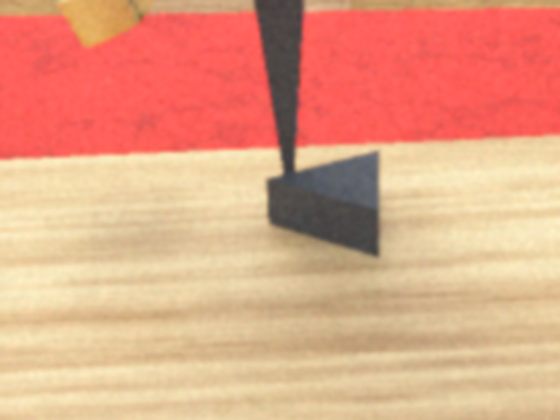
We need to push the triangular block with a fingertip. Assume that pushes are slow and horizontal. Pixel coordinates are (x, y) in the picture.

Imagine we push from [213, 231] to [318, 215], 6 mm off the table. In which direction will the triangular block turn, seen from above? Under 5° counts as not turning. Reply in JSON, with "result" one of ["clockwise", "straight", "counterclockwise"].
{"result": "clockwise"}
